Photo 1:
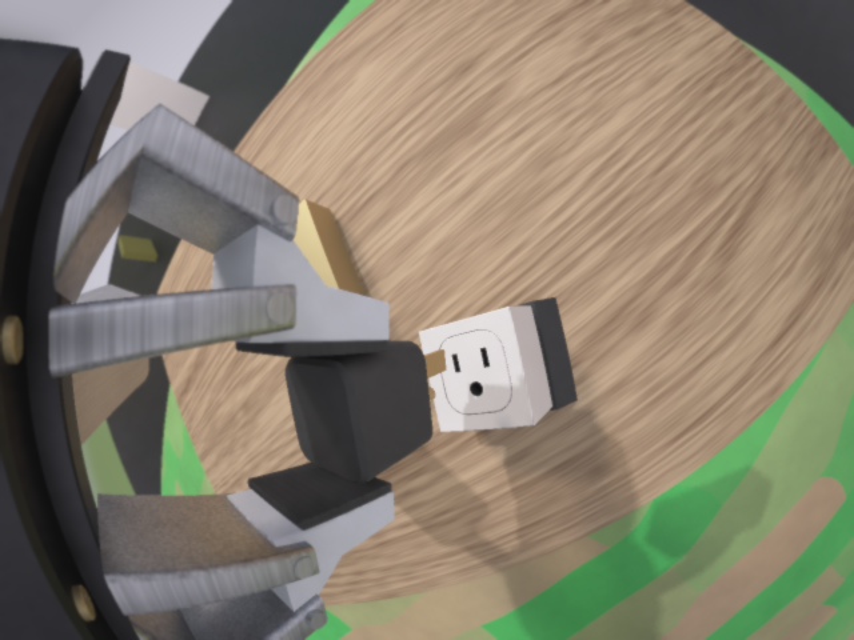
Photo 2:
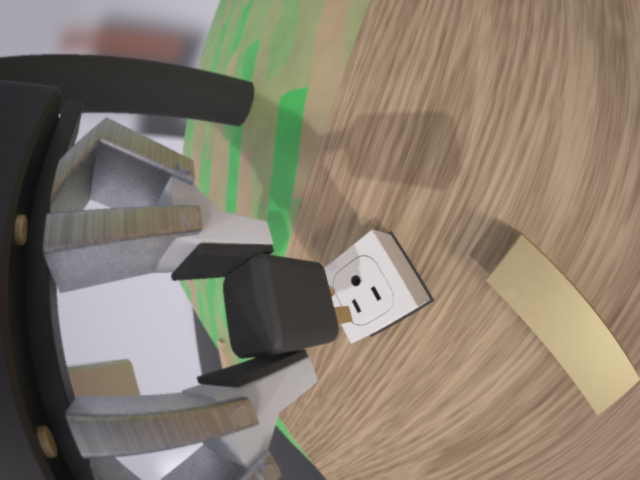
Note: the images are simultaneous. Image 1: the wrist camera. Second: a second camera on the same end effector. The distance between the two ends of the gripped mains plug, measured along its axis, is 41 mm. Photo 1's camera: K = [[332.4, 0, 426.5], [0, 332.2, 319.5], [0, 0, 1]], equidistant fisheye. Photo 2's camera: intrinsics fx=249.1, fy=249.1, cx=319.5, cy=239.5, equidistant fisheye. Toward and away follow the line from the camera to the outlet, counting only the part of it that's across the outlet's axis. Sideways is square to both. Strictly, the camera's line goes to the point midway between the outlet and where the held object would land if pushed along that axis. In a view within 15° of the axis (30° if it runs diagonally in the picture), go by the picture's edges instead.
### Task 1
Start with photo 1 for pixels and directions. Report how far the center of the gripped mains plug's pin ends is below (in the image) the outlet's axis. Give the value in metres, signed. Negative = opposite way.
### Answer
-0.005
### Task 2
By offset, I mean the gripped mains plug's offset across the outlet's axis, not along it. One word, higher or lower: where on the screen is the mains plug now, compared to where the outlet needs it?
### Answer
higher
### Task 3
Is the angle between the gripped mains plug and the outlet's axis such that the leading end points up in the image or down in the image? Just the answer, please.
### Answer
up
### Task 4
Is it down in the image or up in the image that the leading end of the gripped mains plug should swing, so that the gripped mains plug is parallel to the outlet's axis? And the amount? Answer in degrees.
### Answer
down, 5°
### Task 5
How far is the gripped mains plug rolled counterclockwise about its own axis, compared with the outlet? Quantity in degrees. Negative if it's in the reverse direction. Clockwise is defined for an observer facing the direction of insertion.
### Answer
-12
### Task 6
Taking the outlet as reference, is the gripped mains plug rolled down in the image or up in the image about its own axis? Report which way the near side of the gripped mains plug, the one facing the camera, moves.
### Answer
down
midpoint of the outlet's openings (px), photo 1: (473, 373)
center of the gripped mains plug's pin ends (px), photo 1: (428, 374)
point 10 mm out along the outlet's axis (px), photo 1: (459, 379)
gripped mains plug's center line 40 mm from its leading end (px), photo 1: (323, 419)
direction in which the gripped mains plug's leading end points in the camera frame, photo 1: [0.58, -0.13, 0.80]
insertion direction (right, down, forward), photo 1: [0.59, -0.05, 0.81]
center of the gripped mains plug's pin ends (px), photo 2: (334, 305)
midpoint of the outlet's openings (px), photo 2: (361, 290)
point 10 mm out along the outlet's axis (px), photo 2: (350, 292)
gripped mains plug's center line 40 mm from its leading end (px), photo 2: (248, 309)
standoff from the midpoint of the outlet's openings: 0.027 m
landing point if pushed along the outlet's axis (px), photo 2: (365, 298)
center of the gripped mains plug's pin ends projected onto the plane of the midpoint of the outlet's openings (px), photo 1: (470, 361)
